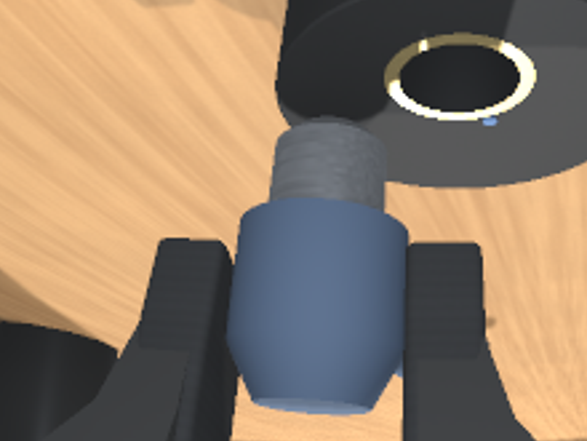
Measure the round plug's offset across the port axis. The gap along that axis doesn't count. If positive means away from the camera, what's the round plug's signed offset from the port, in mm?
+9 mm
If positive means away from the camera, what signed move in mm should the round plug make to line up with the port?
-9 mm
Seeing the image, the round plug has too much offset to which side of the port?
The left
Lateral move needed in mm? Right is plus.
16 mm
